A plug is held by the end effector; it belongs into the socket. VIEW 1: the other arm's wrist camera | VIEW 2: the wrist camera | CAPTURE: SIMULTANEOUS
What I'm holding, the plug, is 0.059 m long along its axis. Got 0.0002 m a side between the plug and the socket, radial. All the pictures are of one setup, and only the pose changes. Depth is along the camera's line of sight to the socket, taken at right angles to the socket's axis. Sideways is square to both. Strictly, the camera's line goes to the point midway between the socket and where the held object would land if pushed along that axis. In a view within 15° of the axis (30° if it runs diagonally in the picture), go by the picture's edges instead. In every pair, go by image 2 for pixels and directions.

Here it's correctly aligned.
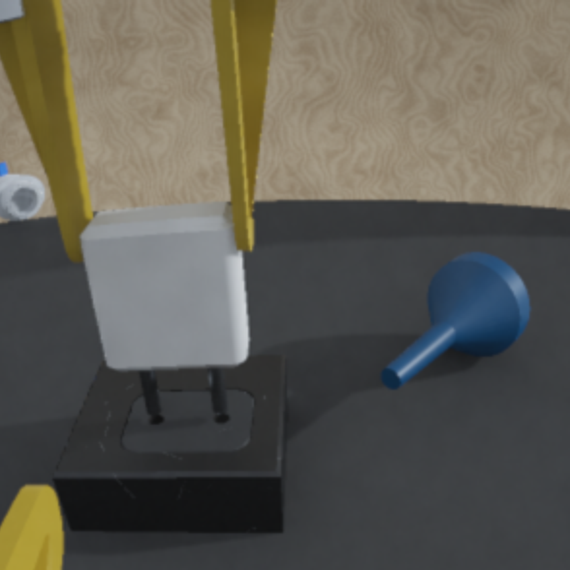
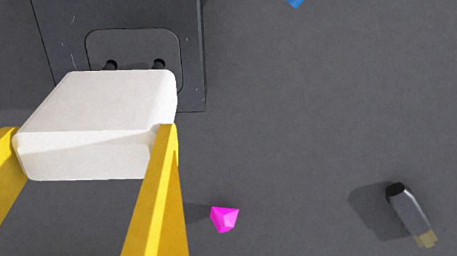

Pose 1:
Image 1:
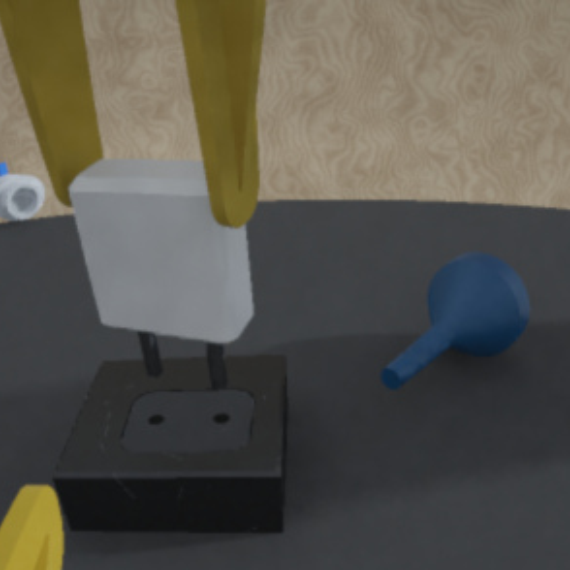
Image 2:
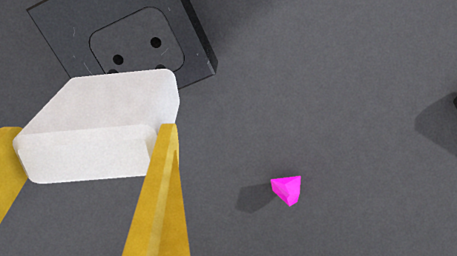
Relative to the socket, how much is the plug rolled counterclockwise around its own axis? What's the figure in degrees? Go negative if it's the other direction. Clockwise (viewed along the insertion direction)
-18

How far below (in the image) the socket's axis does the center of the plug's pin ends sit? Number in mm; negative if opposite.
4

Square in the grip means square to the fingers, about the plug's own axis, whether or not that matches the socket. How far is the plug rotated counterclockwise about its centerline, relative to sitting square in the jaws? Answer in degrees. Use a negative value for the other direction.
5
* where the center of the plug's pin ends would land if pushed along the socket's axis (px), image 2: (147, 59)
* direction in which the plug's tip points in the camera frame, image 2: [0.01, -0.48, 0.87]
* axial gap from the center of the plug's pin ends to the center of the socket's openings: 17 mm

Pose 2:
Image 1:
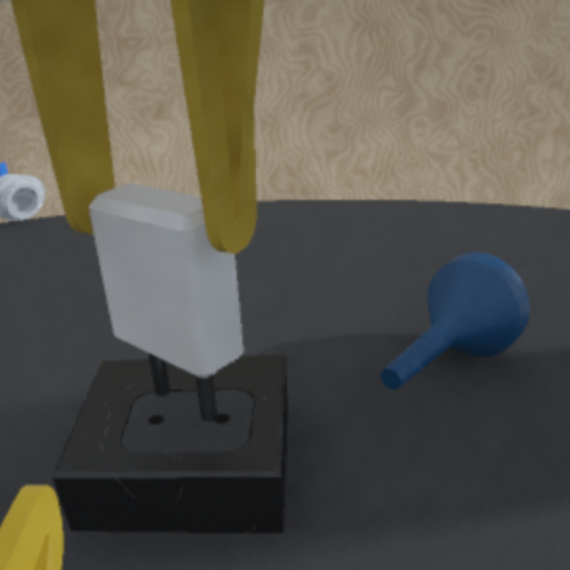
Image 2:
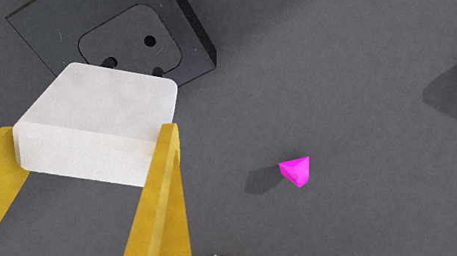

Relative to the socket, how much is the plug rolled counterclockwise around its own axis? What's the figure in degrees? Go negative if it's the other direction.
-40

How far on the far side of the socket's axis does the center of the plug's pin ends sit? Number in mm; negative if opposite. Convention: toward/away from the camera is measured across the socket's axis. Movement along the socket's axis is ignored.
1

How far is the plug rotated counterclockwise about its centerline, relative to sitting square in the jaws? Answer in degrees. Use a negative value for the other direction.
-13
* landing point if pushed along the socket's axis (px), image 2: (137, 59)
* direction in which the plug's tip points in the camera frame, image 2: [-0.01, -0.52, 0.86]
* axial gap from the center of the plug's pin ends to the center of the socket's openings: 8 mm

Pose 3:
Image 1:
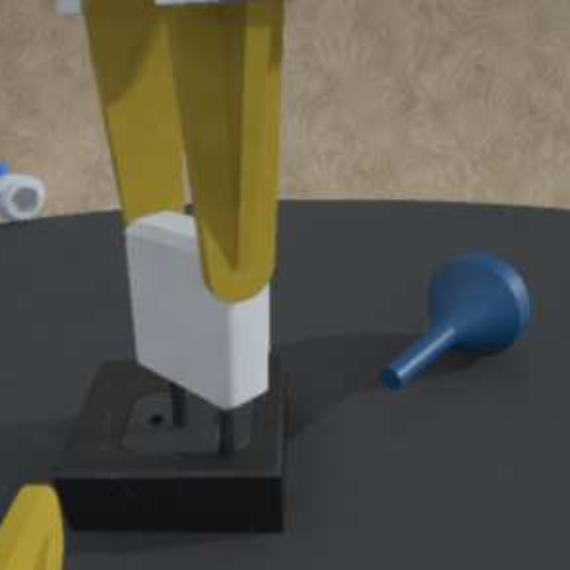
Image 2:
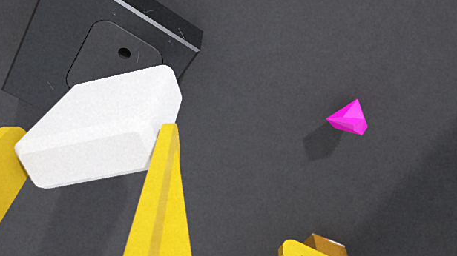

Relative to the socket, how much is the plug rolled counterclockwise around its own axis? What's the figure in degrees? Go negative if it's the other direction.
-41

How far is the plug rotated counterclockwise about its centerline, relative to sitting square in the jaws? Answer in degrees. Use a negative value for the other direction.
13
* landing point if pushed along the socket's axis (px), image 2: (140, 73)
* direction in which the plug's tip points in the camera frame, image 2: [0.03, -0.46, 0.88]
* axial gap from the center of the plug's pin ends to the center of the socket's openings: 0 mm

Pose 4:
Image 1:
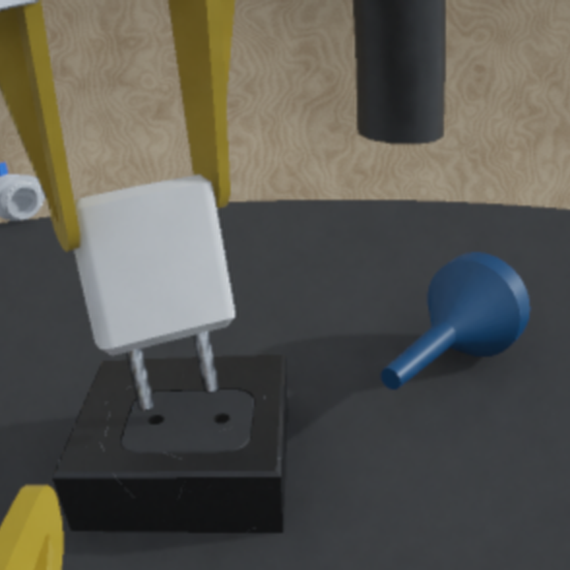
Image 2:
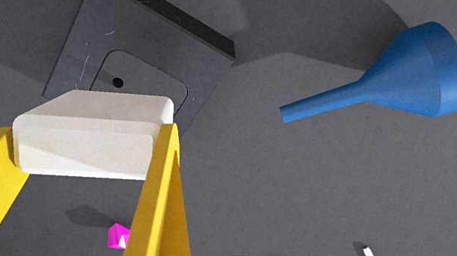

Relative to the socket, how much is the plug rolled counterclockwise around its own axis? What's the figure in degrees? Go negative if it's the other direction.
26

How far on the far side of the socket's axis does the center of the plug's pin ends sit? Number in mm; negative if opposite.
1

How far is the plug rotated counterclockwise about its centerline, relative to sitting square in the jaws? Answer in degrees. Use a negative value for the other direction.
-6
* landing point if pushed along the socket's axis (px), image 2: (134, 94)
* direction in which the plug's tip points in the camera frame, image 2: [-0.06, -0.23, 0.97]
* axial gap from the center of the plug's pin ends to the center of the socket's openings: 8 mm

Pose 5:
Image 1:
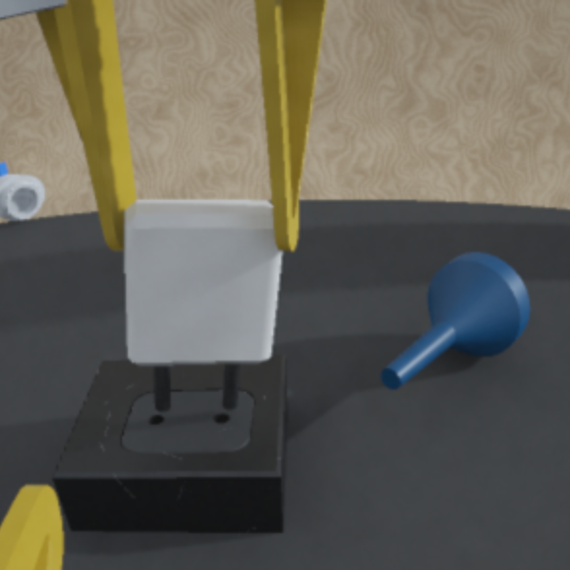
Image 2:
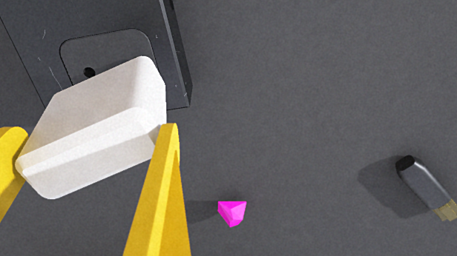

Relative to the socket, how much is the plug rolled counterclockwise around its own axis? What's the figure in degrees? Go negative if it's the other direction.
12

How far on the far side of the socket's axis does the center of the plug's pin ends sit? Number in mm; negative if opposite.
-2

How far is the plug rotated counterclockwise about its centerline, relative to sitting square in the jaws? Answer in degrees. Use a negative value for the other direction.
21
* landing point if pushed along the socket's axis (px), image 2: (118, 67)
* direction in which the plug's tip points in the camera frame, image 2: [-0.15, -0.48, 0.86]
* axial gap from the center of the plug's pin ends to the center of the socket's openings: 4 mm
